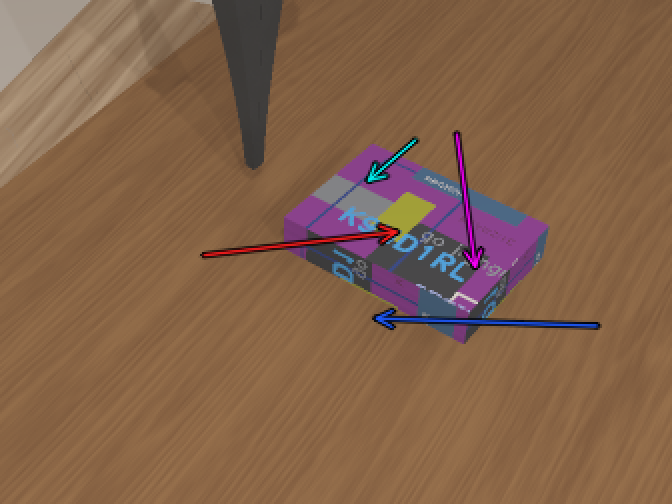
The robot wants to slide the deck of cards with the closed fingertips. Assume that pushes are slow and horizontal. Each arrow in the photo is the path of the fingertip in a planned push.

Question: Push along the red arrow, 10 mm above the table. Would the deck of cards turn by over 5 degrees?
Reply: Yes.
